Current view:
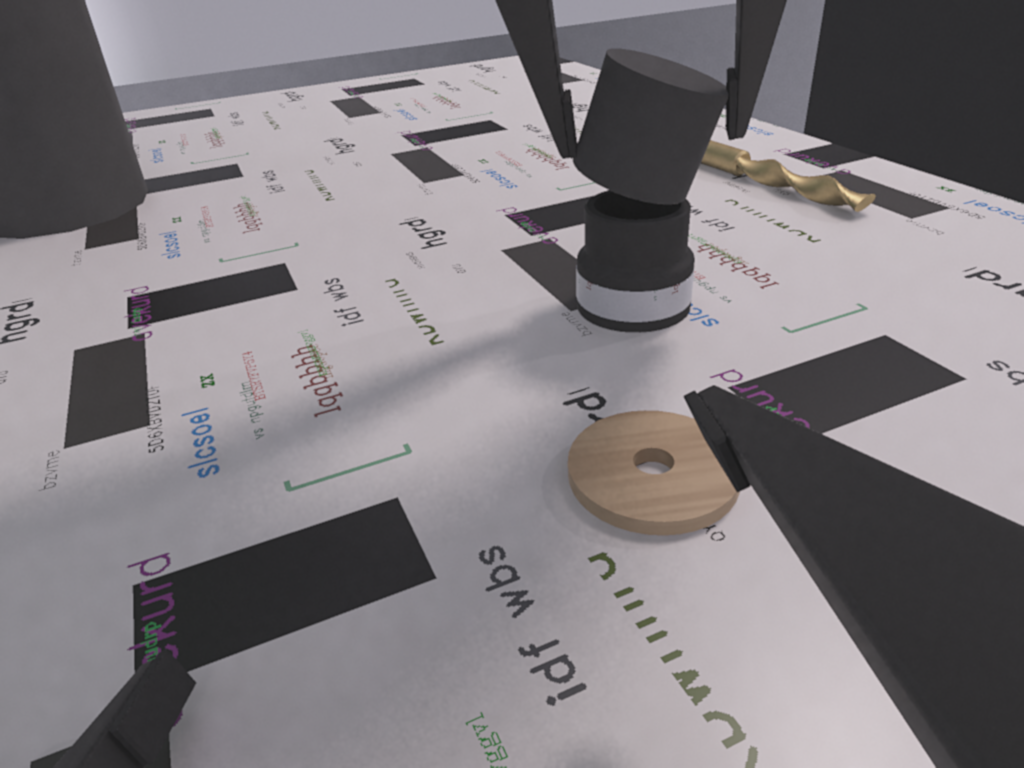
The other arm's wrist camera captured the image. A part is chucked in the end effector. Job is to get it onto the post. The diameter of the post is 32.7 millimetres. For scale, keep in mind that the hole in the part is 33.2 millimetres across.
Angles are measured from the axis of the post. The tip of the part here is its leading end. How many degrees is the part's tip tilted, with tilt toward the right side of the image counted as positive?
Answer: -18°

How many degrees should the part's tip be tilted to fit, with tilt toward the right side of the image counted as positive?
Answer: 18°

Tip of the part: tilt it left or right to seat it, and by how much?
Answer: Right by 18°

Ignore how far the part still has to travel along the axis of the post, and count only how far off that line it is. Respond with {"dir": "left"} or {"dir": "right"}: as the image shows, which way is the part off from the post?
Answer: {"dir": "left"}

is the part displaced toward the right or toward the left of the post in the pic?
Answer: toward the left
